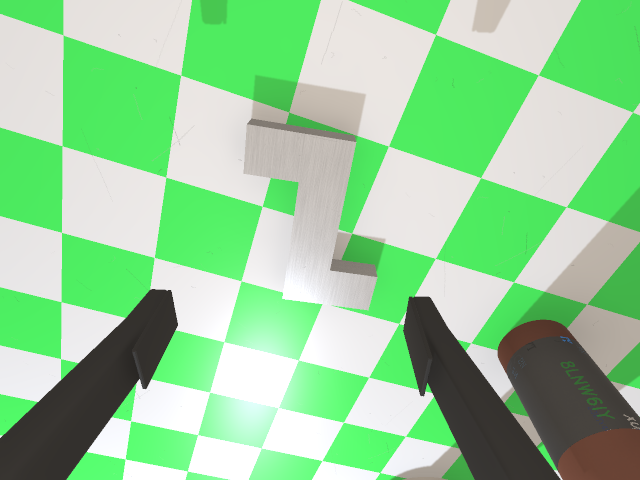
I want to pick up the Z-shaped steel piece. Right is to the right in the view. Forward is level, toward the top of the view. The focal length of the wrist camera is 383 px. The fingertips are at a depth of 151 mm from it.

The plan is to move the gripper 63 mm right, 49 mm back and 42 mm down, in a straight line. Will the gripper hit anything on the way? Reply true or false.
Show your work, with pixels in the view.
Path of the gripper's tip: [290, 310] to [414, 332]
Height above the table: 68 mm to 27 mm
Nothing is in the way.
Answer: false
